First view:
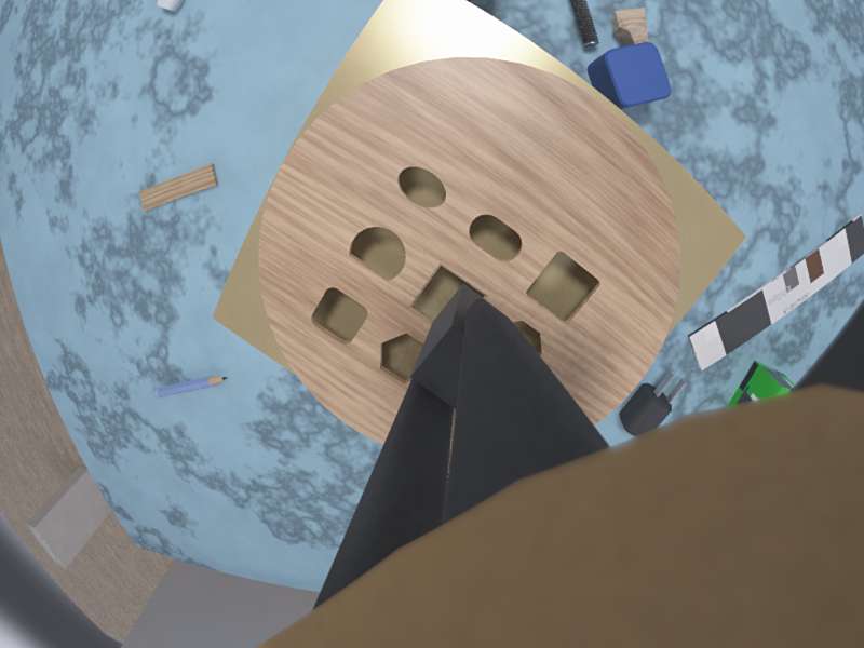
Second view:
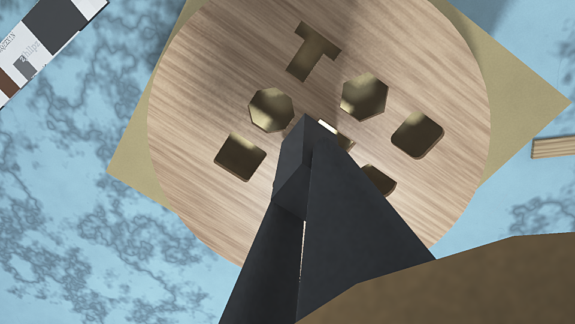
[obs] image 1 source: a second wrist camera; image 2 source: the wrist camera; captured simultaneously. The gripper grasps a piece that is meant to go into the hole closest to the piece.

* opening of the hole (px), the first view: (447,302)
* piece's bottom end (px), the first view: (468,317)
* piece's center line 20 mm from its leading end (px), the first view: (464,338)
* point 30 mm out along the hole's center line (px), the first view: (440,340)
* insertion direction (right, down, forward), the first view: [0.10, -0.39, 0.91]
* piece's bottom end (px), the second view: (308,138)
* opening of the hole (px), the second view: (324,147)
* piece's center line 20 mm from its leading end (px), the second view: (308,160)
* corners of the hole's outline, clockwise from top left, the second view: (320,119), (354,143), (328,173), (296,151)
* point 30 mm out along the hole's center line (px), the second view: (325,178)
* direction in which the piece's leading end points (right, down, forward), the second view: [0.07, -0.46, 0.88]
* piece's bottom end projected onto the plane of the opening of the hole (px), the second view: (309,137)
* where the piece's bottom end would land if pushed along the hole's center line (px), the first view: (468,315)
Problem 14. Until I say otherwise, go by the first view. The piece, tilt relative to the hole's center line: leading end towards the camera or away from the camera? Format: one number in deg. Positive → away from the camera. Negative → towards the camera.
+4
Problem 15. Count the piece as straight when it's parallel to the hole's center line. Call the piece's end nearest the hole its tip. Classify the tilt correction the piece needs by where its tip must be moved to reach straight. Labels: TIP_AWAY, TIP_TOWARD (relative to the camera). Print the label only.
TIP_TOWARD
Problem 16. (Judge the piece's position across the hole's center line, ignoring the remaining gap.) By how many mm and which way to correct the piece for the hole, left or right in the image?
7.4 mm left
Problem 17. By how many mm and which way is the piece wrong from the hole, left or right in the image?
7.4 mm right
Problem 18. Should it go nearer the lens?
Yes
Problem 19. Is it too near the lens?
No
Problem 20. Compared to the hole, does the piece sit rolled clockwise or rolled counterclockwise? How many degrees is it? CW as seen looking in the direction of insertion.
2° clockwise
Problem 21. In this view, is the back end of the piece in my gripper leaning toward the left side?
Yes
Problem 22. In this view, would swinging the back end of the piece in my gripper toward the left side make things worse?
Yes
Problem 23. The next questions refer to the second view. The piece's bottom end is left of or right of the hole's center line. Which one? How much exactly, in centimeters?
0.70 cm left
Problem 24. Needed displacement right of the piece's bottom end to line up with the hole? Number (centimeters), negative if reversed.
+0.70
